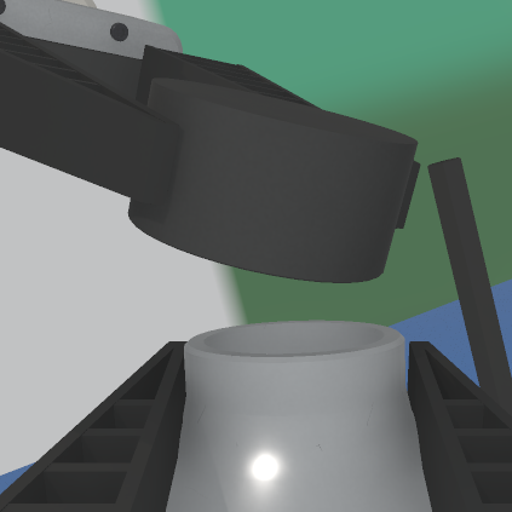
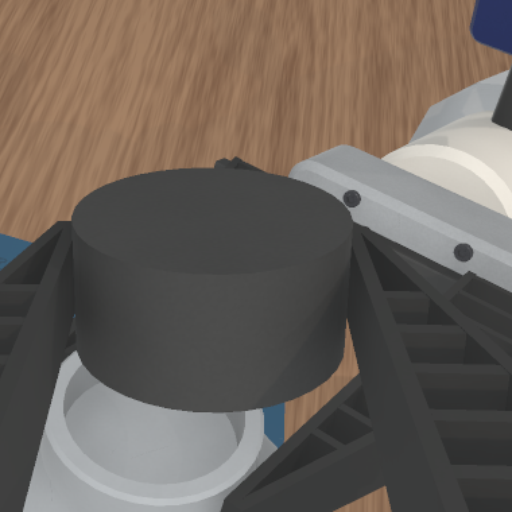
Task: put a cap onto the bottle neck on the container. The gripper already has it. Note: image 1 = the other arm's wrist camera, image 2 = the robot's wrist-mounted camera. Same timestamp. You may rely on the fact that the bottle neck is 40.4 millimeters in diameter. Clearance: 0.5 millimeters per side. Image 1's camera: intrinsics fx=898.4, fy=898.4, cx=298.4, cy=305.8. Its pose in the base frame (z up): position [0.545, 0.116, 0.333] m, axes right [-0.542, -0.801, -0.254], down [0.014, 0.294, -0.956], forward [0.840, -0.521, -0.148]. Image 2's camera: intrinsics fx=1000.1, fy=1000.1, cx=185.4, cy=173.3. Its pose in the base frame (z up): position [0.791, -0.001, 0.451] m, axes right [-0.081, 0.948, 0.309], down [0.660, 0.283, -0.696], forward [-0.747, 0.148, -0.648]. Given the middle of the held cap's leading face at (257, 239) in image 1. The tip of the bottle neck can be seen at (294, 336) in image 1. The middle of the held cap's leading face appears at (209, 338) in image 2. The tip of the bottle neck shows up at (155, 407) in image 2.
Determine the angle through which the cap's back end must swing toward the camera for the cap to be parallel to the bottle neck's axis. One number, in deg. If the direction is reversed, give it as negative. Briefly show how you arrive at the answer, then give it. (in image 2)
Leading end at (209, 338)
20 mm back along its center line: (211, 230)
If it were straight, that would be at (227, 249)
The difference has a component of 20.0 px away from the camera
At about 3.89 px/mm, that's 20.0 / 3.89 = 5.1 mm
Its back end leans asin(5.1 / 20) = 15° that way, so its leading end points toward the camera
Answer: 15

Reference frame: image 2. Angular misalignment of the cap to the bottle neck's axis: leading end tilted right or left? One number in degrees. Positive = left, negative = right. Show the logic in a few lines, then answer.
Leading end at (209, 338)
20 mm back along its center line: (211, 230)
If it were straight, that would be at (227, 249)
The difference has a component of 19.1 px left
At about 6.19 px/mm, that's 19.1 / 6.19 = 3.1 mm
Its back end leans asin(3.1 / 20) = 9° that way, so its leading end points right
Answer: -9

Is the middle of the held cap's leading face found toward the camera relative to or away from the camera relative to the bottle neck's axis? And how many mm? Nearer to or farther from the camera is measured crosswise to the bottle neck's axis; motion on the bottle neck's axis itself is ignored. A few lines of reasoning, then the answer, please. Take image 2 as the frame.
Image 2: leading end at (209, 338), bottle neck at (155, 407)
Image 1: leading end at (257, 239), bottle neck at (294, 336)
Let g be the gap along the axis, d the offset away from image 2's camera, and s the offset to the right in image 2
s ≈ 7.3 mm
In image 2 it looks 12.8 mm out along the axis: 0.66 g + 0.75 d - 0.02 s = 12.8
In image 1 it looks 17.2 mm out along the axis: 0.99 g - 0.15 d - 0.08 s = 17.2
Solving: g = 18.2 mm, d = 1.3 mm
Answer: Away, 1.3 mm
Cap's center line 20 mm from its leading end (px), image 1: (282, 127)
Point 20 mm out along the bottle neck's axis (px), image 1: (290, 227)
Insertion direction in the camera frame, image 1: [0.04, 0.99, 0.13]
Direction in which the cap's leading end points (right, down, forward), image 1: [-0.23, 0.93, 0.28]
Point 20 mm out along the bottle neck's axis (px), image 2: (168, 328)
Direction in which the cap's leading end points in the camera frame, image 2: [-0.01, 0.94, 0.34]
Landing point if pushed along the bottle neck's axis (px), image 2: (195, 409)
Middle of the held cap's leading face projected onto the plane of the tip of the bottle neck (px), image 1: (261, 342)

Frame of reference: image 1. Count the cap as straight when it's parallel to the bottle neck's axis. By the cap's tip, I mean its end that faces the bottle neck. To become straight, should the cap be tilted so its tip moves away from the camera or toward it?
It should be tilted so its tip moves toward the camera.
